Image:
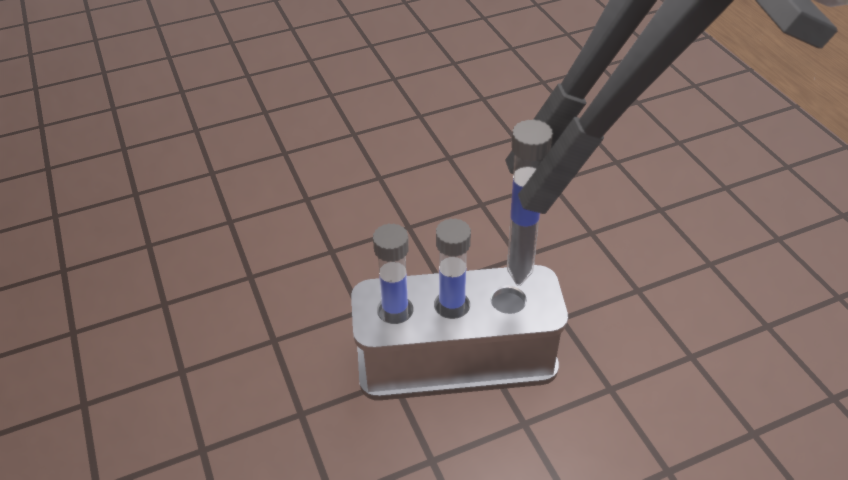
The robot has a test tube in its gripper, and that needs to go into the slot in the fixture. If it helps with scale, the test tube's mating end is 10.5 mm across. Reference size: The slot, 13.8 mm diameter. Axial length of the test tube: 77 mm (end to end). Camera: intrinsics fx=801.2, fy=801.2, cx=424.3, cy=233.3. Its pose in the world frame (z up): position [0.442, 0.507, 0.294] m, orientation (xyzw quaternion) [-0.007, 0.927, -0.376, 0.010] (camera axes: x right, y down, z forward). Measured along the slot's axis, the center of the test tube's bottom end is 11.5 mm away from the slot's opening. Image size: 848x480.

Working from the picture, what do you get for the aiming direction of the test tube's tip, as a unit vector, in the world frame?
[-0.01, -0.01, -1.00]

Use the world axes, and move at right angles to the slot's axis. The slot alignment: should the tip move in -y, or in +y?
-y

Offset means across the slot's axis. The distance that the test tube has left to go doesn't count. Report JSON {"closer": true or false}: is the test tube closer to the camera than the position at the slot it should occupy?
{"closer": true}

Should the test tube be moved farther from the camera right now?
Yes

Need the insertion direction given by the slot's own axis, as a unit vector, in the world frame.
[0.00, 0.00, -1.00]

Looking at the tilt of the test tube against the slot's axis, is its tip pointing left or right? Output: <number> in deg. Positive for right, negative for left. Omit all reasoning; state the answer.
+1

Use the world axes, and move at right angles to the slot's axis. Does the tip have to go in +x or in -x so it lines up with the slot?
+x

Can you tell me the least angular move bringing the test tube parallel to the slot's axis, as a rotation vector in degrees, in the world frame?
[0, -1, 0]
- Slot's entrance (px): x=508, y=299
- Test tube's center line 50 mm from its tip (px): x=527, y=192
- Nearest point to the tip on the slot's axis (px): x=510, y=281
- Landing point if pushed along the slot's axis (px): x=516, y=301
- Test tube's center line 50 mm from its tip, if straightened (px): x=528, y=191
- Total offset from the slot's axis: 3.6 mm
